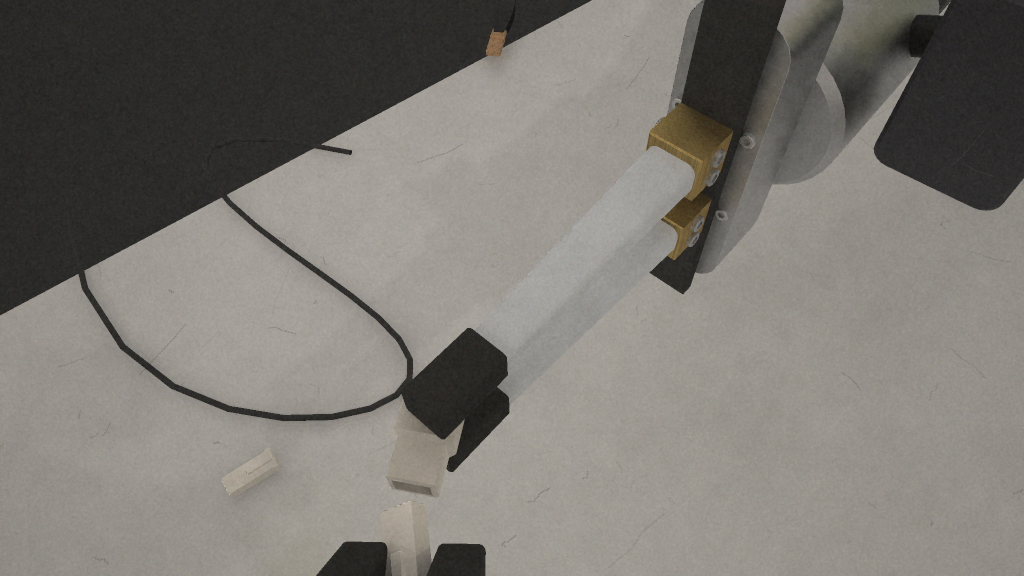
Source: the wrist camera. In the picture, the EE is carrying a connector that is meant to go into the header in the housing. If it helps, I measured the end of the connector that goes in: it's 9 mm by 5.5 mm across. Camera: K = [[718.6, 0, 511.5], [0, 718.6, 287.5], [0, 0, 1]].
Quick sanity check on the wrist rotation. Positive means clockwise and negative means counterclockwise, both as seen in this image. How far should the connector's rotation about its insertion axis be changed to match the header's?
32°
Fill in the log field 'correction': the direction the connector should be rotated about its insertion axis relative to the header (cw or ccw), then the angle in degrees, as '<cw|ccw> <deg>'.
cw 32
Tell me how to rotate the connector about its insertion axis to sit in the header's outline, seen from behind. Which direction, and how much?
Clockwise, 32 degrees
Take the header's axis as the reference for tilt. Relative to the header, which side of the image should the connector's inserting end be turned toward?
Right
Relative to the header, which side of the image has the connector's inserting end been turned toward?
Left
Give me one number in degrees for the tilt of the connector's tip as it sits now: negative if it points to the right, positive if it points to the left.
+20°
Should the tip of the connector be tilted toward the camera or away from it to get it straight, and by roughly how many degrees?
Toward the camera, 5°
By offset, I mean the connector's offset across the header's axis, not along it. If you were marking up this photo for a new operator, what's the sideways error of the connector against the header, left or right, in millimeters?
Left, 0.8 mm
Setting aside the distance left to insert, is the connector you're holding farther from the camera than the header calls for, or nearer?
Nearer
